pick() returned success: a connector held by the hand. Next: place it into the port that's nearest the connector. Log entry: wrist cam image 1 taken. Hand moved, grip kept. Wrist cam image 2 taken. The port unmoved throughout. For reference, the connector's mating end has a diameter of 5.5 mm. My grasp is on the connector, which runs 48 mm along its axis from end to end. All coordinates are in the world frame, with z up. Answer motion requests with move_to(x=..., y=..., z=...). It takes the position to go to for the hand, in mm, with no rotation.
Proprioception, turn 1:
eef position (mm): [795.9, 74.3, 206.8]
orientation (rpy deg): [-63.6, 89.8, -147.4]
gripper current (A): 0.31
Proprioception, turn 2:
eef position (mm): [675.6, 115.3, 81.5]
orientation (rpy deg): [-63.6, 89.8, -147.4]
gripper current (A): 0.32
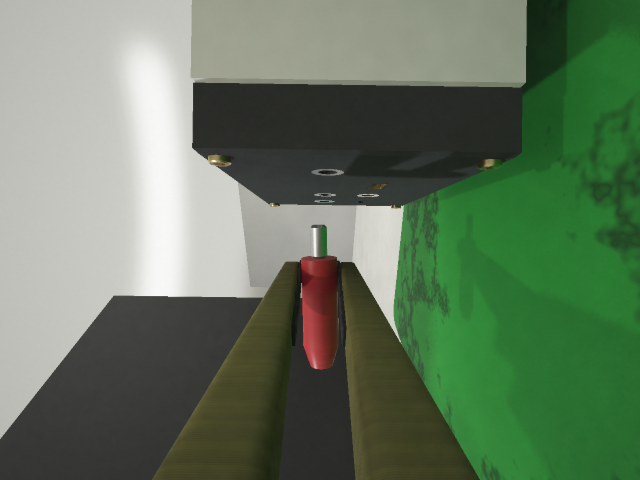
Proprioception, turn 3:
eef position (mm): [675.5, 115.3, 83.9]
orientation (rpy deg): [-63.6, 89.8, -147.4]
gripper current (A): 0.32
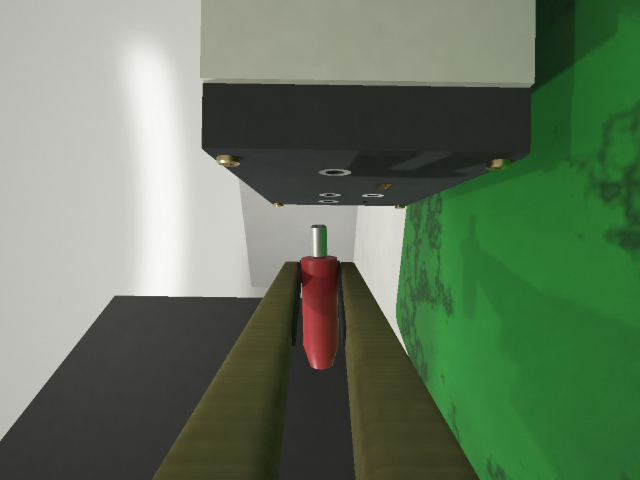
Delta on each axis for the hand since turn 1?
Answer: [-120.4, 41.0, -122.9]
